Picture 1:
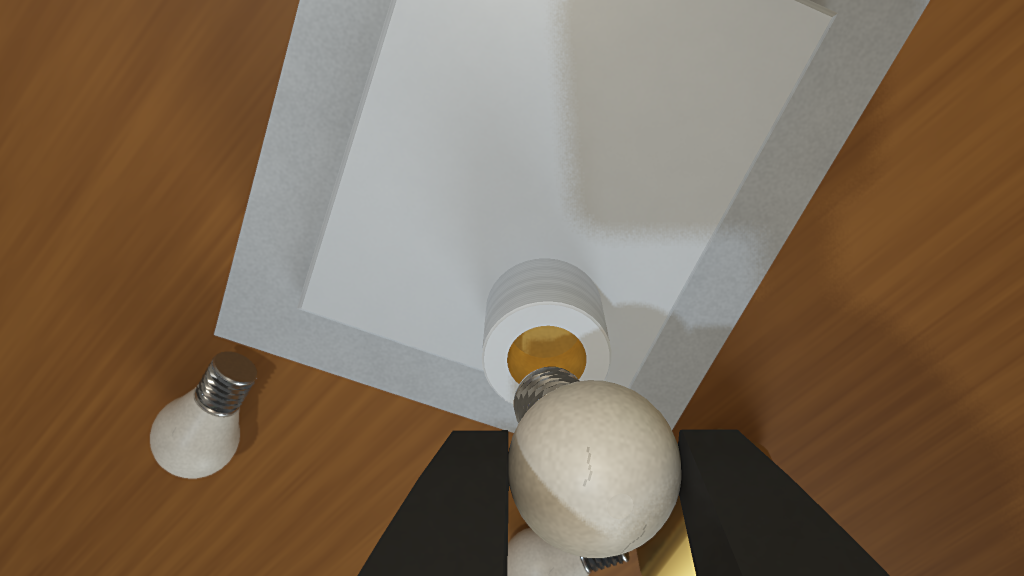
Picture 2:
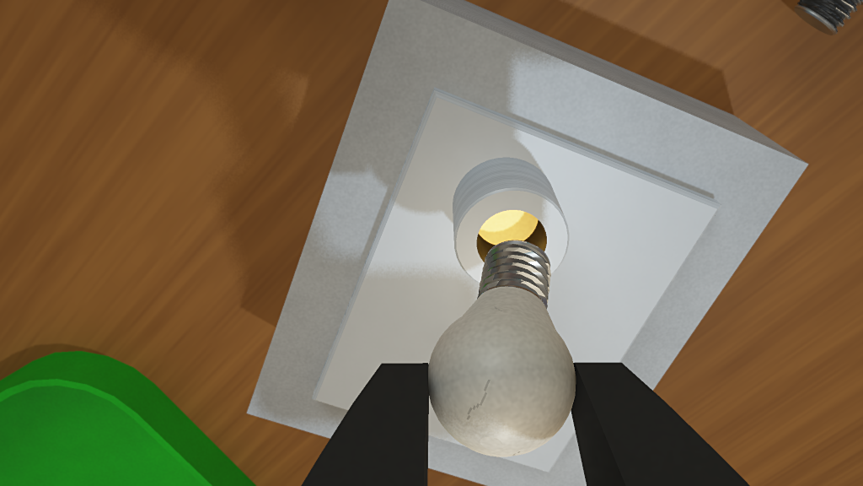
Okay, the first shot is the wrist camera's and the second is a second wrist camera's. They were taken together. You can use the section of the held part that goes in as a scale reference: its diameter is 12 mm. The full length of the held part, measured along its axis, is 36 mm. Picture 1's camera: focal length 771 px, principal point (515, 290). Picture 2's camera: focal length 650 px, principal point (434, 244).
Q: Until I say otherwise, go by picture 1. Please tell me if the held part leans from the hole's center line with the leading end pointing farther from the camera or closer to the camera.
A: Farther
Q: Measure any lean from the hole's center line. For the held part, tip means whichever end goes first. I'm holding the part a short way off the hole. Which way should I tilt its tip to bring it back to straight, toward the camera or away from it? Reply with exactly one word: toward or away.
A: toward
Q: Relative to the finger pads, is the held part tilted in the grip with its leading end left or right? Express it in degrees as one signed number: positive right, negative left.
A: -11
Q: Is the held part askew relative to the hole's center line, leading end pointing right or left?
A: Left
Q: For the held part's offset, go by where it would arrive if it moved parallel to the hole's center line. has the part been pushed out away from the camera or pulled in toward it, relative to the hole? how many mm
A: pushed out away from the camera, 1.0 mm
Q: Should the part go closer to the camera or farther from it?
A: Closer
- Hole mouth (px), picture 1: (546, 360)
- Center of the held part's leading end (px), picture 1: (548, 400)
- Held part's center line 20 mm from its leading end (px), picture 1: (581, 449)
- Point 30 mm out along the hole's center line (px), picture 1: (553, 476)
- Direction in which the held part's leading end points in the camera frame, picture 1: [-0.18, -0.19, 0.96]
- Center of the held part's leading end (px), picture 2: (517, 263)
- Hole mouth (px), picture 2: (511, 242)
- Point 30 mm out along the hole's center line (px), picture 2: (531, 329)
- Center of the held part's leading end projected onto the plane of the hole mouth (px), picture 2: (511, 237)
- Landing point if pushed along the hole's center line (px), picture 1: (546, 365)
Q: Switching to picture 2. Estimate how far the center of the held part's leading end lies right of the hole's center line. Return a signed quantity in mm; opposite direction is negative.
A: 0.2
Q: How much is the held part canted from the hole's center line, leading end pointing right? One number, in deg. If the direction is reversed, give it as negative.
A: 14
